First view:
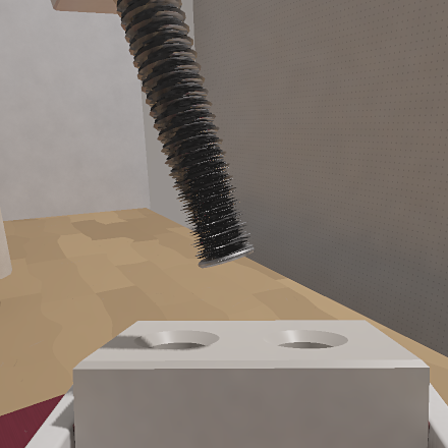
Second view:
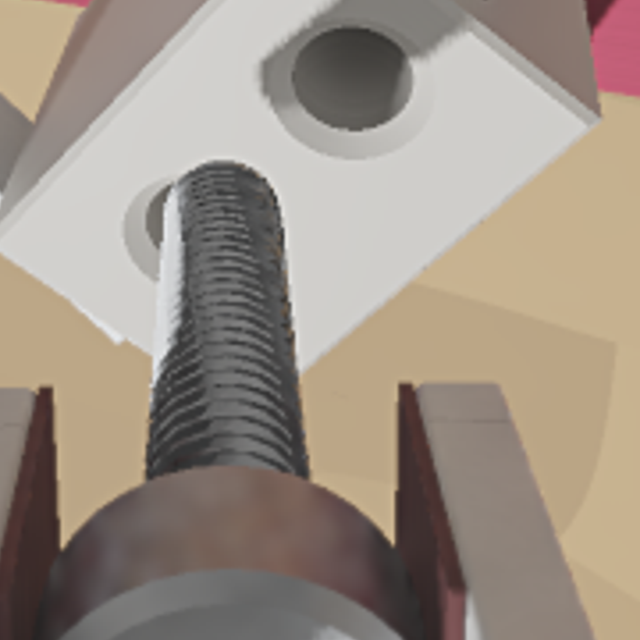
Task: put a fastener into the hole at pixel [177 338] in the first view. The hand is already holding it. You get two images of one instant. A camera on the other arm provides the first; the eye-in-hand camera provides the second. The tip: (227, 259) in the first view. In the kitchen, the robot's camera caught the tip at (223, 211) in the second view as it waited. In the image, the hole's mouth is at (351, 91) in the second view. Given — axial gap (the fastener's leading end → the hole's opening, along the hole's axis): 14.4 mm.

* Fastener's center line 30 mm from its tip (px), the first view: (170, 75)
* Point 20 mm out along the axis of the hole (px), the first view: (175, 226)
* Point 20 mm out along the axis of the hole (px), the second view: (338, 222)
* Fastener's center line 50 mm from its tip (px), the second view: (227, 545)
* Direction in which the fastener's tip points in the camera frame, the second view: [0.00, -0.27, 0.96]
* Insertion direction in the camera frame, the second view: [0.13, -0.51, 0.85]
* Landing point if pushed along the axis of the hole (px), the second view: (242, 120)
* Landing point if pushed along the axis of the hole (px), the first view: (227, 345)

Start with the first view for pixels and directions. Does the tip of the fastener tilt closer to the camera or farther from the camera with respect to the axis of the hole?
Farther

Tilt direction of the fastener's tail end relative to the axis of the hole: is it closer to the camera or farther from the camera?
Closer

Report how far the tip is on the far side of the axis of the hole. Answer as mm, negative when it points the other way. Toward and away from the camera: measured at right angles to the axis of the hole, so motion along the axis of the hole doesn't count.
-6.4

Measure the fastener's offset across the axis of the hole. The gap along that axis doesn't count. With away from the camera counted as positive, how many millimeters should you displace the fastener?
6.4 mm

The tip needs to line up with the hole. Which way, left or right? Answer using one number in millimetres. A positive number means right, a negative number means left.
-8.6

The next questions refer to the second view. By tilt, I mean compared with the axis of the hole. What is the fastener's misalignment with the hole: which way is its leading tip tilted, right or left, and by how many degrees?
Left, 5 degrees

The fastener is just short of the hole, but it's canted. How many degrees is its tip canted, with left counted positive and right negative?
+5°

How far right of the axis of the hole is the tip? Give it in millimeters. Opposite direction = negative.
-9.5

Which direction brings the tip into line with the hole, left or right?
Right
